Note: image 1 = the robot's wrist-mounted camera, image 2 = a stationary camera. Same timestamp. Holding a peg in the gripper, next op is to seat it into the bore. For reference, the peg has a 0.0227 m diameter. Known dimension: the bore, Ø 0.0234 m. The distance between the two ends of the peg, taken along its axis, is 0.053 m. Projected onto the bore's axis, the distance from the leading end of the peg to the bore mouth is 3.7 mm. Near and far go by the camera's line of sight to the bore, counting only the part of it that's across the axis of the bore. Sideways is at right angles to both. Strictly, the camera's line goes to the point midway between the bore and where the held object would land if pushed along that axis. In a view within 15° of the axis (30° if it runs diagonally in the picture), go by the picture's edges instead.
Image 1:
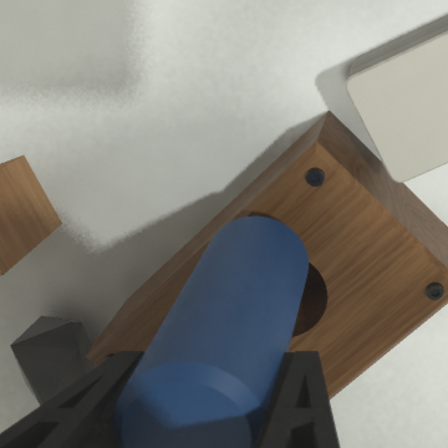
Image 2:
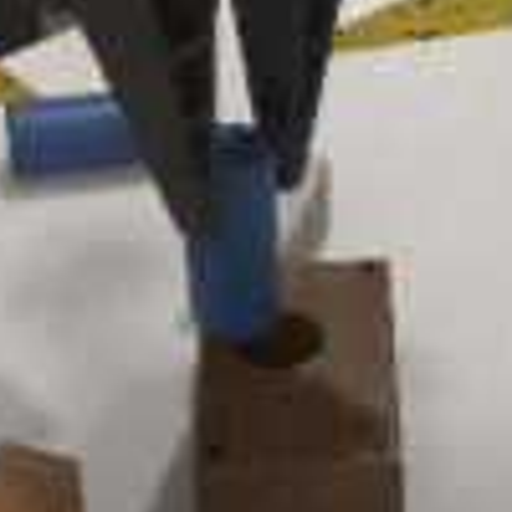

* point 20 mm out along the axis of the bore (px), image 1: x=260, y=348
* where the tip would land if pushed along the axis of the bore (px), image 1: x=262, y=250
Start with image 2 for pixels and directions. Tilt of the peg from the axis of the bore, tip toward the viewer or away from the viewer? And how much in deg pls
toward, 0.5°
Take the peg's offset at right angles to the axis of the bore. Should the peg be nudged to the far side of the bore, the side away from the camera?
No
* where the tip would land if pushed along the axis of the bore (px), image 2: x=237, y=325
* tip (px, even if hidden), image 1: x=259, y=258
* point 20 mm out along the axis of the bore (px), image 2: x=275, y=278
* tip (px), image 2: x=236, y=314
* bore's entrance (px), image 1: x=278, y=295
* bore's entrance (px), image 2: x=278, y=339
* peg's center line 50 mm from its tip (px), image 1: x=192, y=420
